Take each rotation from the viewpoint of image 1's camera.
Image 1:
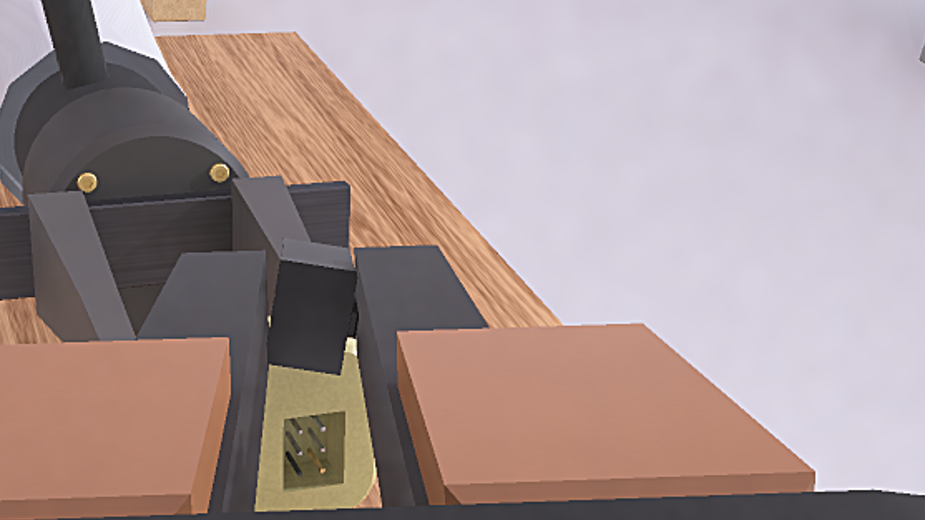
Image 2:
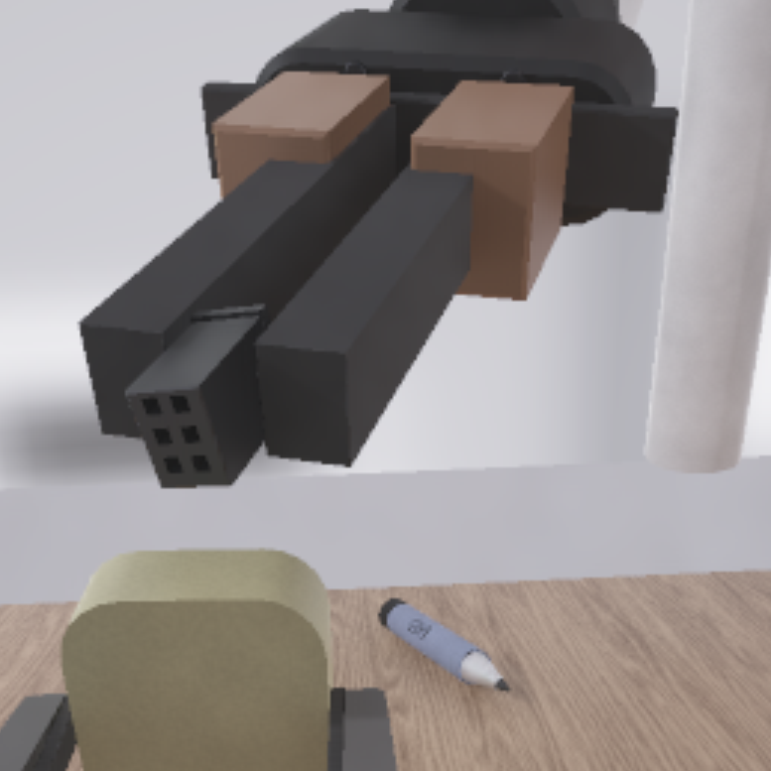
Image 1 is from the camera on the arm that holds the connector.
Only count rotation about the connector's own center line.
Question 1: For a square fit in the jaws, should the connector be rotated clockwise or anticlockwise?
Anticlockwise
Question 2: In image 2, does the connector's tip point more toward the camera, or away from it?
Toward
